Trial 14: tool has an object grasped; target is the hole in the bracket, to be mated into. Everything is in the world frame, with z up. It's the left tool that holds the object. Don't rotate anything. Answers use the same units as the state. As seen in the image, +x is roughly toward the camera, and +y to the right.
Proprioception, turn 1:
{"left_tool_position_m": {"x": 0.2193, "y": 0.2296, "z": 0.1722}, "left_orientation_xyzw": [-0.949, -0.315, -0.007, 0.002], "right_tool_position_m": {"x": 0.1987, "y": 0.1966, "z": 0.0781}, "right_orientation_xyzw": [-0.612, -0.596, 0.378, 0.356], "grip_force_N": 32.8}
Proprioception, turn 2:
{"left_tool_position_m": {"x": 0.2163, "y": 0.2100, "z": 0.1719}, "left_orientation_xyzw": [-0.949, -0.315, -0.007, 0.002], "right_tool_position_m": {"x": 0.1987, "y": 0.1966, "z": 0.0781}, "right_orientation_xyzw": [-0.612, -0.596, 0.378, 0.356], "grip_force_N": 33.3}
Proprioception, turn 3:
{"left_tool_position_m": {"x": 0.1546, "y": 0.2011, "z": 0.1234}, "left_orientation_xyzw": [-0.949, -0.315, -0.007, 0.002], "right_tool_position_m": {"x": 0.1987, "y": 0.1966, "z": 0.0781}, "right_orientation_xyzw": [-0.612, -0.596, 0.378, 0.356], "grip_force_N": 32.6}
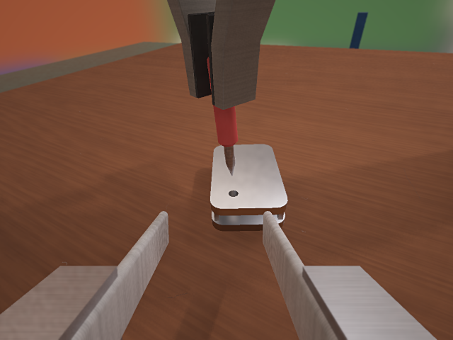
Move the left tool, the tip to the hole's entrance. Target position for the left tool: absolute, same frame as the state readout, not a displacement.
{"x": 0.1546, "y": 0.2017, "z": 0.1096}
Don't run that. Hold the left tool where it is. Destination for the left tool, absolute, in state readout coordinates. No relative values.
{"x": 0.1546, "y": 0.2011, "z": 0.1234}
